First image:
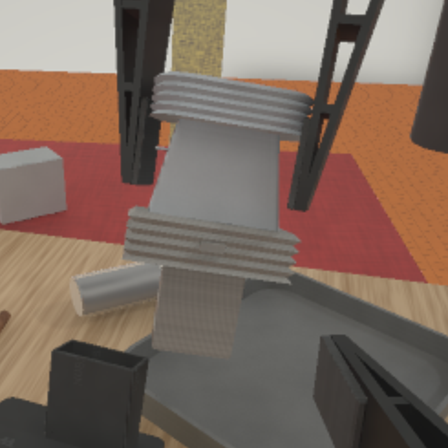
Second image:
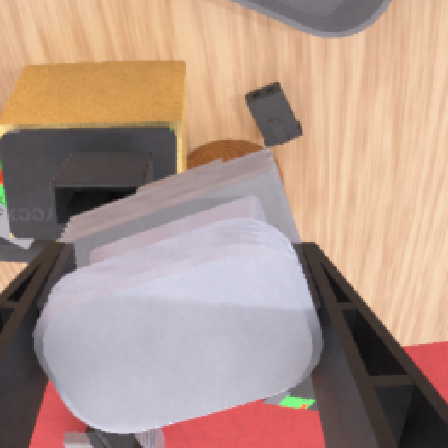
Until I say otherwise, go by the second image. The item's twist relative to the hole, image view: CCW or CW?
CCW

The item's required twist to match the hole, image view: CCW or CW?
CW

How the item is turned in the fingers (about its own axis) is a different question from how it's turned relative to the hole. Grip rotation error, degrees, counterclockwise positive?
+20.1°

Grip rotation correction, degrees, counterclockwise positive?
-20.1°

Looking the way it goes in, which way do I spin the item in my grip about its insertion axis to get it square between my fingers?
Clockwise

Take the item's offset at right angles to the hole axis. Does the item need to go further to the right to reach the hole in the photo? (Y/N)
N

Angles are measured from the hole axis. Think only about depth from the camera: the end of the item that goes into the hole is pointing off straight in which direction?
Away from the camera

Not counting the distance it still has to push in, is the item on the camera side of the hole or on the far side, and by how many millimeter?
On the camera side, 14 mm.

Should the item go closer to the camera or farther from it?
Farther

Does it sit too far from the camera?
No.
